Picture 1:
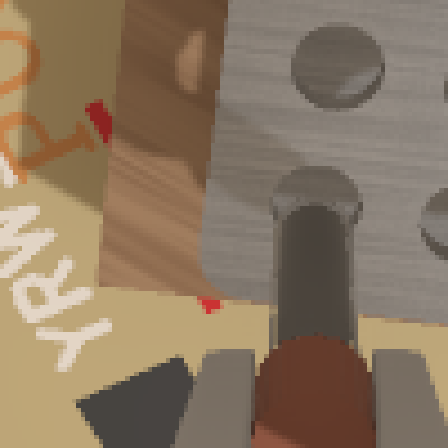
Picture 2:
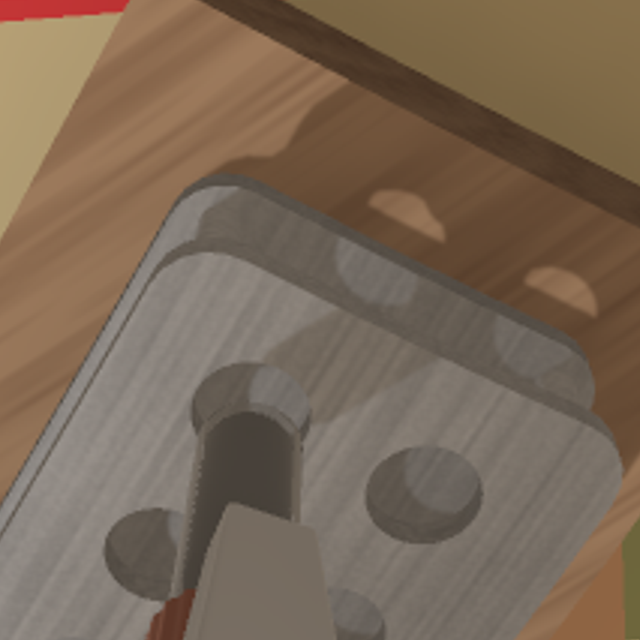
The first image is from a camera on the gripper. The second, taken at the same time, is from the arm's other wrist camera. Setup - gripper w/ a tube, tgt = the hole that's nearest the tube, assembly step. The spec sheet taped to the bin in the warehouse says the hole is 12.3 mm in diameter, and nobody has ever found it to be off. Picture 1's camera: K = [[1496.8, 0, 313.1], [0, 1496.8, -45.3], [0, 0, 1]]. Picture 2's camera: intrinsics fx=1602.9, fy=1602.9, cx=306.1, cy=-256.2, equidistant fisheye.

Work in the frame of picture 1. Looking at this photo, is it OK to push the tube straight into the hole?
Yes. It's lined up and straight, so slide it straight in.

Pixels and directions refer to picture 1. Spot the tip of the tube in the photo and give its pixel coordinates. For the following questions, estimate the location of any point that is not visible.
(313, 228)

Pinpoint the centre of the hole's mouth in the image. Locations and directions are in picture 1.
(316, 205)

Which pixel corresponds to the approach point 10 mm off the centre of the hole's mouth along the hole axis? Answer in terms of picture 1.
(316, 242)

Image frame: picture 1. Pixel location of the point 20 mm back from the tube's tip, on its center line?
(313, 310)

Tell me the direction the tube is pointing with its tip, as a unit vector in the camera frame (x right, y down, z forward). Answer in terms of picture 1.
[0.00, -0.31, 0.95]

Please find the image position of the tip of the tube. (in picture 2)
(250, 442)

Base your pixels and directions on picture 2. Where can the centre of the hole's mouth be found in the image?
(250, 415)

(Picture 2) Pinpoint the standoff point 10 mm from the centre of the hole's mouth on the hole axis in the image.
(245, 461)

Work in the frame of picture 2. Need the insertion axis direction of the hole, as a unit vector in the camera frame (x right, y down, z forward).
[0.02, -0.06, 1.00]

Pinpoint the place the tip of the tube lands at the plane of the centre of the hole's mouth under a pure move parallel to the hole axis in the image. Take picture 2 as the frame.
(253, 412)

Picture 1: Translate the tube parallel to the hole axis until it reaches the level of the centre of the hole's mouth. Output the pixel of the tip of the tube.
(313, 204)
